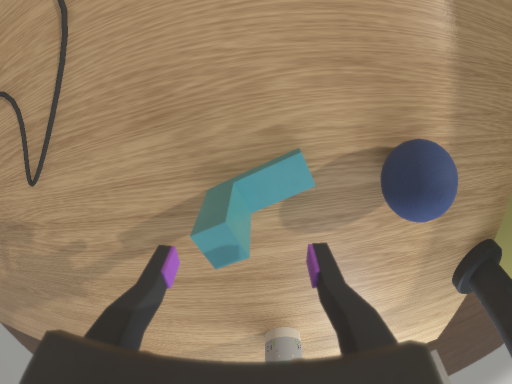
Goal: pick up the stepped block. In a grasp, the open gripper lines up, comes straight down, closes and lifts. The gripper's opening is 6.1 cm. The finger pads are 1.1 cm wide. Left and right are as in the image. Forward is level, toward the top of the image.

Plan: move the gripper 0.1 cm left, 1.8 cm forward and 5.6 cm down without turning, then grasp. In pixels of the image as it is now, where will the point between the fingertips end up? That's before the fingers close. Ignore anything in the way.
(243, 172)

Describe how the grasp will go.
The fingers miss it, and close on air.
